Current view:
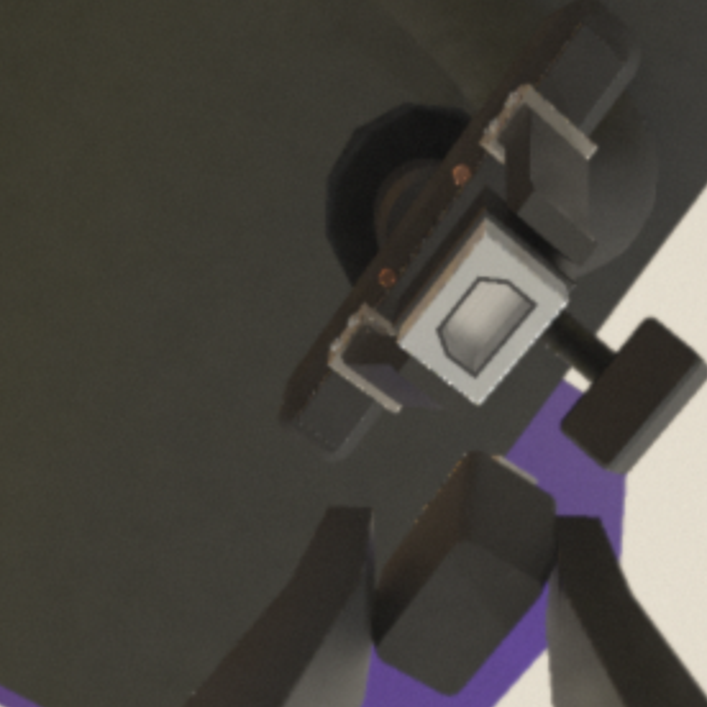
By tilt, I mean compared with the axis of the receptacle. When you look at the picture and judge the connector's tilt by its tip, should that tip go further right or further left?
The tip should go further left.
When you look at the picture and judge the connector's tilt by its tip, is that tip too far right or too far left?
The tip is too far right.
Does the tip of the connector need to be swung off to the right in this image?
No.
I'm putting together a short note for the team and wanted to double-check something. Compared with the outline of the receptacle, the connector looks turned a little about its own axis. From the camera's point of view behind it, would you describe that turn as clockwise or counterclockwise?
Counterclockwise
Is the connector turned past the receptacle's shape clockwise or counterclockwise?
counterclockwise
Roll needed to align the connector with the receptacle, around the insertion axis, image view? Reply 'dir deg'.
cw 5
